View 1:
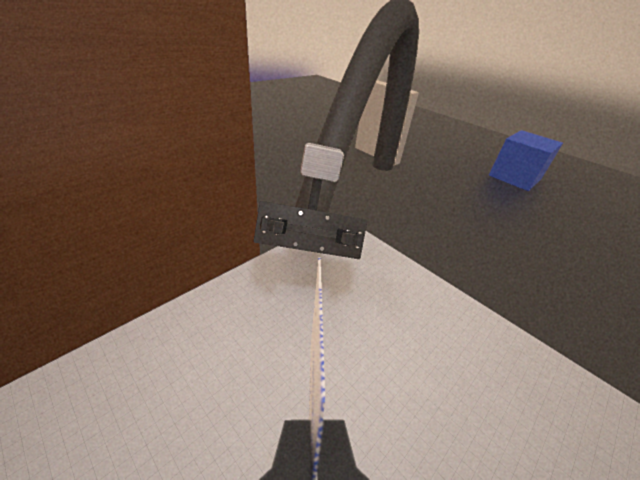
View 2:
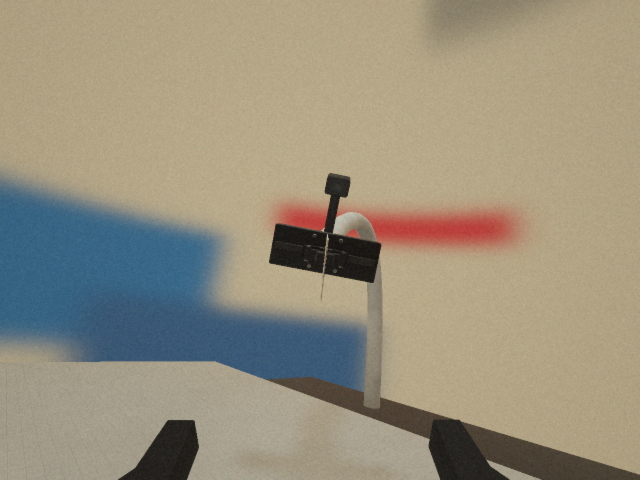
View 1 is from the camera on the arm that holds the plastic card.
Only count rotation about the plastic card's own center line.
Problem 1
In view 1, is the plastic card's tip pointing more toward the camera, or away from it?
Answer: away
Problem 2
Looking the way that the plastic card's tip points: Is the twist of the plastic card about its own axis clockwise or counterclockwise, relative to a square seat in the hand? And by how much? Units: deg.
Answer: 4 deg clockwise
